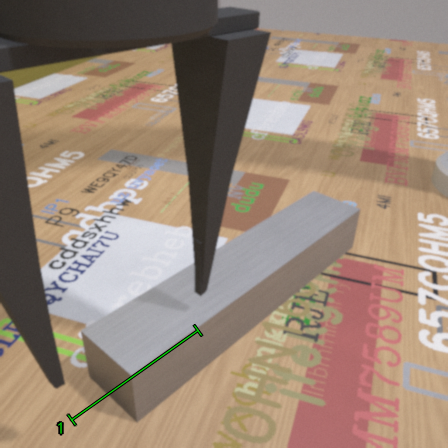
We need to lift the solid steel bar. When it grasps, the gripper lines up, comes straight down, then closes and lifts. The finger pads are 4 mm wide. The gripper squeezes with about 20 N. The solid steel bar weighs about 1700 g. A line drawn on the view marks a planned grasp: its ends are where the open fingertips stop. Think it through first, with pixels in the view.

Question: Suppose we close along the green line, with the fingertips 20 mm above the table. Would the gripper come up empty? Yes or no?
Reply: Open fingertips: [71, 419] and [197, 330]
Way in: a finger hits the solid steel bar at [196, 311].
Answer: Yes
